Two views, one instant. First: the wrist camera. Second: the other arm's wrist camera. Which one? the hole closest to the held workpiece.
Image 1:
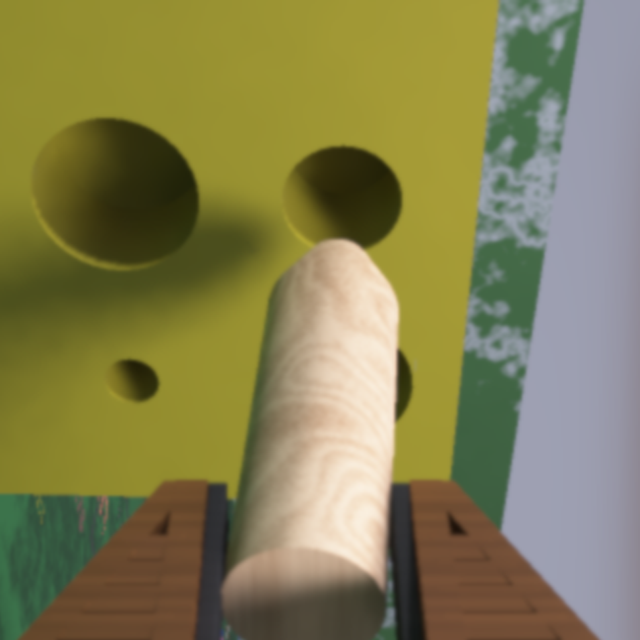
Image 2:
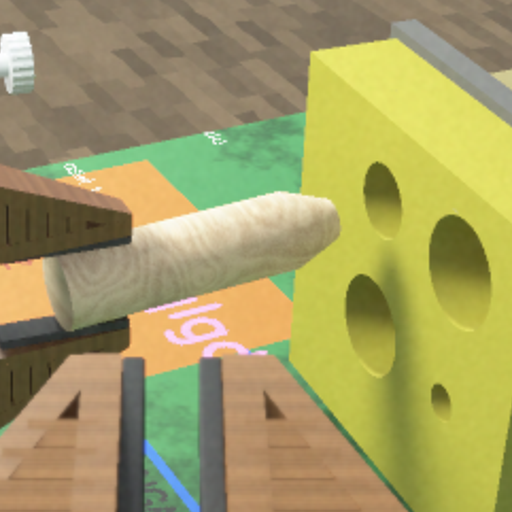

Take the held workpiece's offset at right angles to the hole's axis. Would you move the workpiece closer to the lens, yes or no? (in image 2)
No
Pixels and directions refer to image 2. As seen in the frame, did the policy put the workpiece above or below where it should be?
Below
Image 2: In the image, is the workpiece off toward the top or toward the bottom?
Bottom
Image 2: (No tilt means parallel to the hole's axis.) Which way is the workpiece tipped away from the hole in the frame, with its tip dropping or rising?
rising
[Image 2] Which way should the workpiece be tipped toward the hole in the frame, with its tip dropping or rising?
dropping
